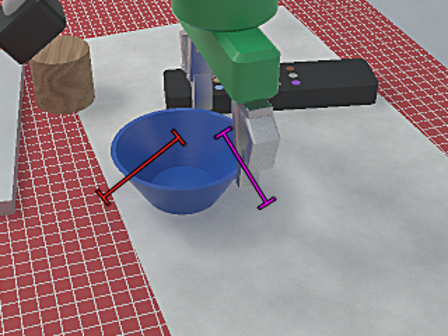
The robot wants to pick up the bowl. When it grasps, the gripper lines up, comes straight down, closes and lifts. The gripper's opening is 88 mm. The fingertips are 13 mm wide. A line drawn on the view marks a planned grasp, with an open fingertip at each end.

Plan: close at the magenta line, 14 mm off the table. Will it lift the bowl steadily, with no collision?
No
